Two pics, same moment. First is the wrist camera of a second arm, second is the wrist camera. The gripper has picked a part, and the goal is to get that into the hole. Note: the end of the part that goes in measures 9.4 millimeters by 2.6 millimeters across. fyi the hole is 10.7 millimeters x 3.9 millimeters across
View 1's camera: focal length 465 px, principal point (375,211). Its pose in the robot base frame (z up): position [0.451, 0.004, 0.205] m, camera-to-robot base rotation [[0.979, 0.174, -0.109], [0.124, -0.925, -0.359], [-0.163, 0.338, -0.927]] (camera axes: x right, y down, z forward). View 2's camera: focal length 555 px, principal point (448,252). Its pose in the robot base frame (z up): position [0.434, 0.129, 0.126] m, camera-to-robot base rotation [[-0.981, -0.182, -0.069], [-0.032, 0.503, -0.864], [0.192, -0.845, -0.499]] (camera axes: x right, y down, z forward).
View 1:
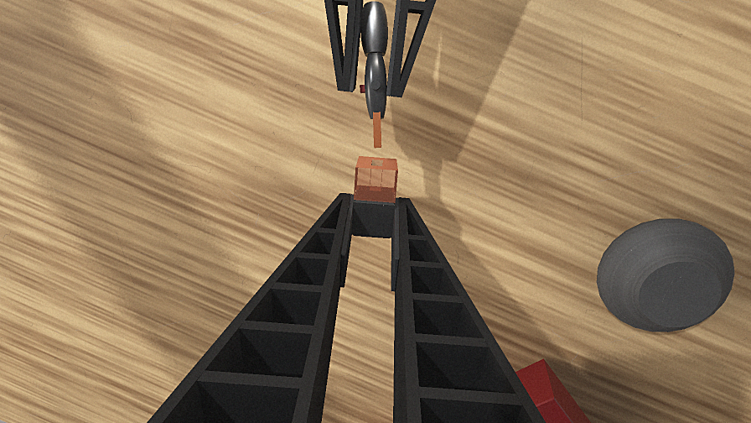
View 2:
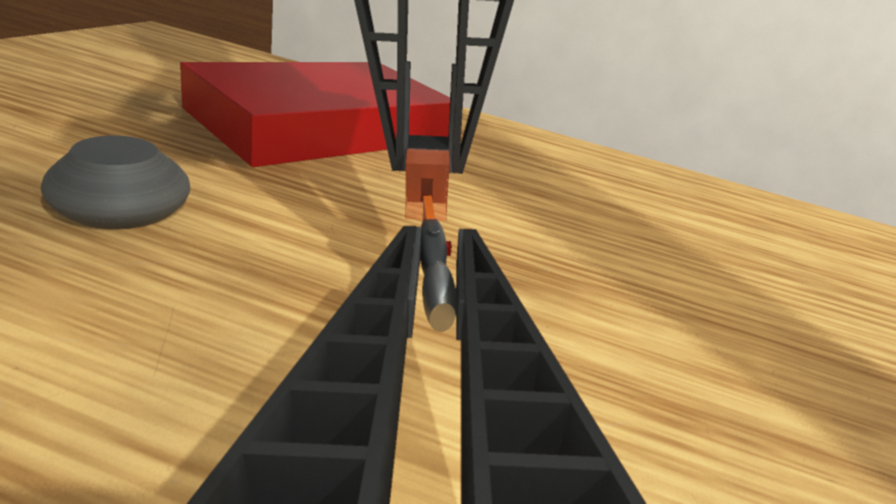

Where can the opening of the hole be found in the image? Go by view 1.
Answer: (377,162)
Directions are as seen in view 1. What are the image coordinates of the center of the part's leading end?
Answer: (377,147)
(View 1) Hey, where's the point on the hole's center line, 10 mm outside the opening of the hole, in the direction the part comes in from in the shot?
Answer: (379,133)
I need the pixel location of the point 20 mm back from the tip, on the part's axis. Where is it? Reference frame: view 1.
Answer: (376,88)
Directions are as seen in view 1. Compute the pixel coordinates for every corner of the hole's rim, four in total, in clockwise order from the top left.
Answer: (372,159), (382,160), (382,166), (371,165)
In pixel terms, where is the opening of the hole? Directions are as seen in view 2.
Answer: (426,192)
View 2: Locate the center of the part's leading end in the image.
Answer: (426,206)
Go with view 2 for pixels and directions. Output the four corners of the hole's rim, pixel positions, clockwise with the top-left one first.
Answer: (421,178), (433,178), (432,207), (420,206)
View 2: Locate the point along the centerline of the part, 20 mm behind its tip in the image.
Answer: (432,248)
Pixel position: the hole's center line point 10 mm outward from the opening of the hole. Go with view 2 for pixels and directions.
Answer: (426,208)
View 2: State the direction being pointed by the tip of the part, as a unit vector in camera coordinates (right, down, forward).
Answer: [-0.12, -0.68, 0.72]
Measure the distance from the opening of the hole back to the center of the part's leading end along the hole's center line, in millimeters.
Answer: 4.8
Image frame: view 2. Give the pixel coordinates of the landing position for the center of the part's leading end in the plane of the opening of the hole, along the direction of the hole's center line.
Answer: (427,199)
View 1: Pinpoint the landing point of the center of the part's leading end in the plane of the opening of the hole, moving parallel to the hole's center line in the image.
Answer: (376,161)
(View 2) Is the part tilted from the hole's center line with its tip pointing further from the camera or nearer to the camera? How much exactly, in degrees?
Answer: 9° nearer
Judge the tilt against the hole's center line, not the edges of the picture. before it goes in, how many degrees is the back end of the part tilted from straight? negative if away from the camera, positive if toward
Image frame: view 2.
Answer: -9°
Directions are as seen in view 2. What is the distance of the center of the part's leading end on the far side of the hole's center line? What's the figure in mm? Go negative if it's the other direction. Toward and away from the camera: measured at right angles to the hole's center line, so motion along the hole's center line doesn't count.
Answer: 2.4
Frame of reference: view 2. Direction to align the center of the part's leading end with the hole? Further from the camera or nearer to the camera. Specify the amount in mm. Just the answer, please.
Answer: 2.4 mm nearer
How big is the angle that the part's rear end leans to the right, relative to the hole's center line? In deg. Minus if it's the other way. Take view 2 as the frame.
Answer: 6
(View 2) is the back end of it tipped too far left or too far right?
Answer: right
